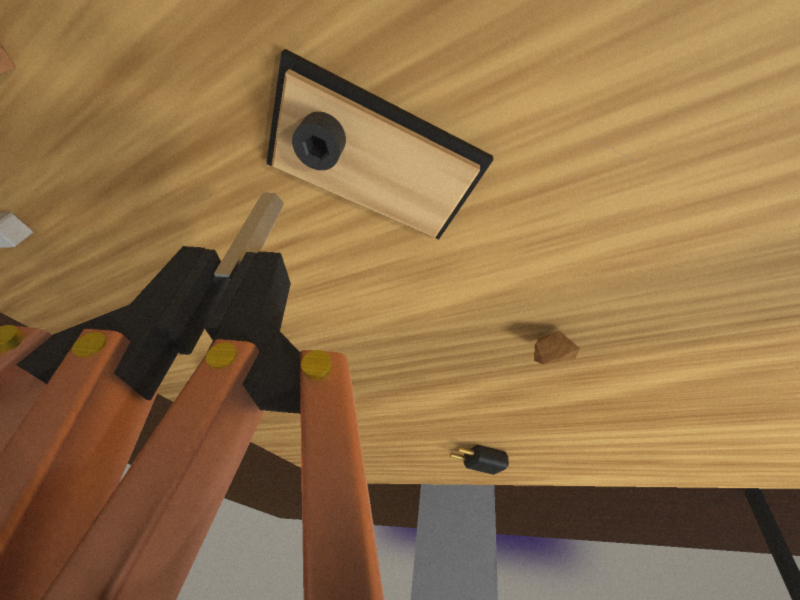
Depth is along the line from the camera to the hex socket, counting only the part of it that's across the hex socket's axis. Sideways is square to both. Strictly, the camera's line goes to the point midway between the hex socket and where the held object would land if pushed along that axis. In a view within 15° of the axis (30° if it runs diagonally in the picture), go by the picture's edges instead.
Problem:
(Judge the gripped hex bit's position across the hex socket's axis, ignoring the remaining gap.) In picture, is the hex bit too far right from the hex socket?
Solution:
No

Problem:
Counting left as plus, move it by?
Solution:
-2.2 mm

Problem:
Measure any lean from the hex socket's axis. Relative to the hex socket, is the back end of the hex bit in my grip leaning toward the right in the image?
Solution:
Yes

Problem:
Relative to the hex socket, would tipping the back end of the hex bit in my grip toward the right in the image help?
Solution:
No

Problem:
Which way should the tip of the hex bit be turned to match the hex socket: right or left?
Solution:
Right

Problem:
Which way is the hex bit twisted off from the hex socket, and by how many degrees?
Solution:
Counterclockwise, 22°
